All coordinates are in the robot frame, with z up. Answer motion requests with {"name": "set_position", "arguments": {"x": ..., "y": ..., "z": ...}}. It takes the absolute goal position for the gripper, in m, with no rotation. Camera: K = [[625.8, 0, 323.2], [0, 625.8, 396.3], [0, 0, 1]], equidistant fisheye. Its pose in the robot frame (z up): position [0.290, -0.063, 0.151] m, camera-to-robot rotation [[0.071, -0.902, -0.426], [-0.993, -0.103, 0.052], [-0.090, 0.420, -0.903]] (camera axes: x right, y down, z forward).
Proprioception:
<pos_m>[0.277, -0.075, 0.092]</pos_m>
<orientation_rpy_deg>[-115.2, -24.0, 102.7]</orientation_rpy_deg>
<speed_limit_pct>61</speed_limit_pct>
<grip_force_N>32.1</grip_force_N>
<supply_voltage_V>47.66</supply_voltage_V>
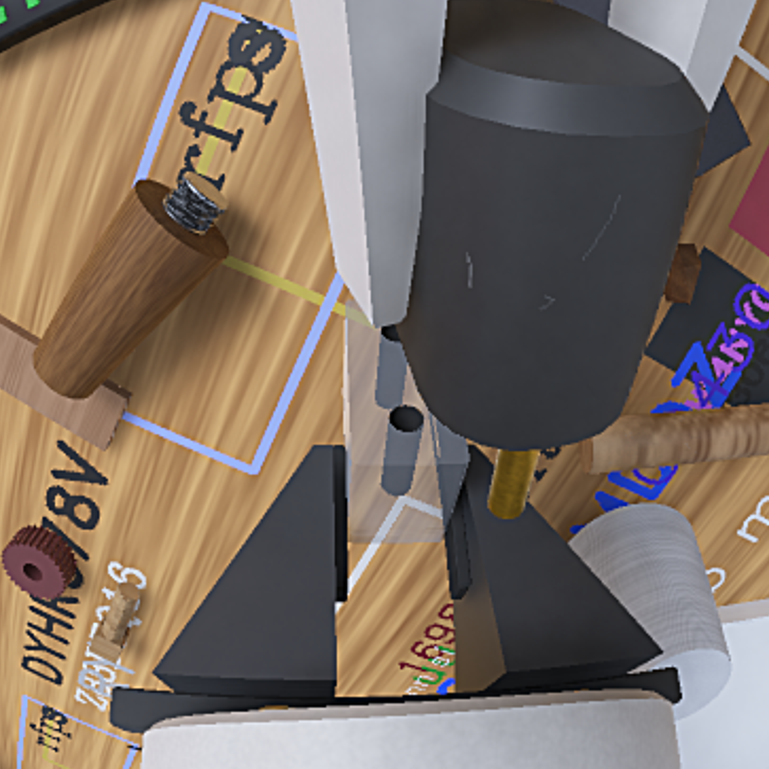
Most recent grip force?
32.1 N
